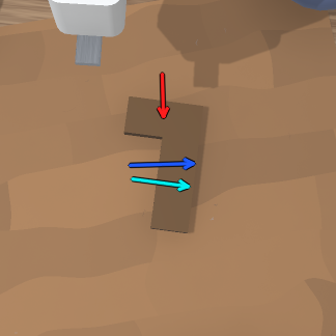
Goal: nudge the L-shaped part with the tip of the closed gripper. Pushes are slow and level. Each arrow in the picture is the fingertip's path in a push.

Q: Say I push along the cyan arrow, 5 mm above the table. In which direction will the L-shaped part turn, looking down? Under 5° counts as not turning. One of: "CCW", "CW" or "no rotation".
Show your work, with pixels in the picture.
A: The push goes from (132, 179) to (187, 186).
In the picture, it goes mostly right.
The center of mass is at (169, 155).
The push's line passes below the center of mass.
Pushing right, below the center of mass, turns it counterclockwise.
Answer: CCW
